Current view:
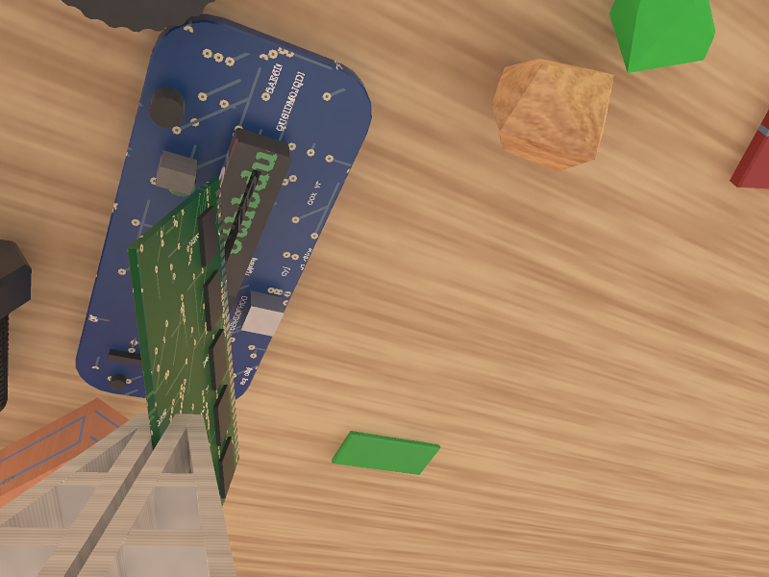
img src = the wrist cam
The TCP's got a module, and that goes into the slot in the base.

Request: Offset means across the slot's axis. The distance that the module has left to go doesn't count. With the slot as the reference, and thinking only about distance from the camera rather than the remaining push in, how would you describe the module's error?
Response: Closer to the camera than the target
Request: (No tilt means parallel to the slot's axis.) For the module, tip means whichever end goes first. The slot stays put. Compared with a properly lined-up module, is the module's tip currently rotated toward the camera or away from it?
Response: The tip is rotated 18° away from the camera.
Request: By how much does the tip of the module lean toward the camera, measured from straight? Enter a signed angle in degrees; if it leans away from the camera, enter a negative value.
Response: -18°
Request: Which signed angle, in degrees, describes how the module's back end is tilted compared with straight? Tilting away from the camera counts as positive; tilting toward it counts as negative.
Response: -18°
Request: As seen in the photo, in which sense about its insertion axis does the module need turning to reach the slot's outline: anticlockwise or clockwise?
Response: clockwise
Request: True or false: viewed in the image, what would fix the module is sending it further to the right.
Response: False
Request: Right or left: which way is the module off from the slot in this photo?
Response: It's off to the right.
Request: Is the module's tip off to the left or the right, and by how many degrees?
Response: The right, 13°
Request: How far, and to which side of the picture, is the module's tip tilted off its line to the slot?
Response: 13° to the right
